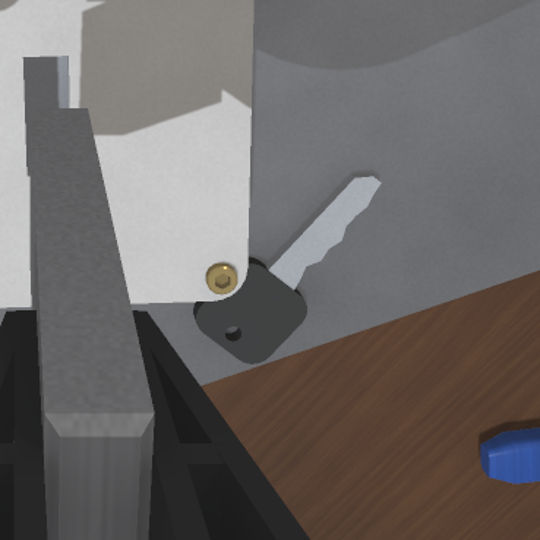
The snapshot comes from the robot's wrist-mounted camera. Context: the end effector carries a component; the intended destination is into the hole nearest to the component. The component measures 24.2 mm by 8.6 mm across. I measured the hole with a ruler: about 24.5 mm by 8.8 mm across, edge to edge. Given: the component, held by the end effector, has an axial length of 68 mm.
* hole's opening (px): [47, 116]
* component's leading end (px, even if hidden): [57, 179]
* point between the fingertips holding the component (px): [76, 343]
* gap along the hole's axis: 37.4 mm
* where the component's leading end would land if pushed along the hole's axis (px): [49, 104]
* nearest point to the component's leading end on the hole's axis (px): [55, 194]
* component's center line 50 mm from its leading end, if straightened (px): [80, 376]

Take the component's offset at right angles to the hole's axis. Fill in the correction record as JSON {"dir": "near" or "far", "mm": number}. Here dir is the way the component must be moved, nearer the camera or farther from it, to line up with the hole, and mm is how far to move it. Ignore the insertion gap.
{"dir": "far", "mm": 2.4}

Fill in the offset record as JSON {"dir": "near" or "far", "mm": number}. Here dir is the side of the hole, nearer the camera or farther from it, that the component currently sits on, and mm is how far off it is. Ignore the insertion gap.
{"dir": "near", "mm": 2.4}

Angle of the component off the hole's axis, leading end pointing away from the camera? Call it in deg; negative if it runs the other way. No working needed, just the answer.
-3

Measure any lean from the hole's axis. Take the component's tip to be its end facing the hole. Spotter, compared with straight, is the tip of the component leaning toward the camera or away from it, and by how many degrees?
Toward the camera, 3°
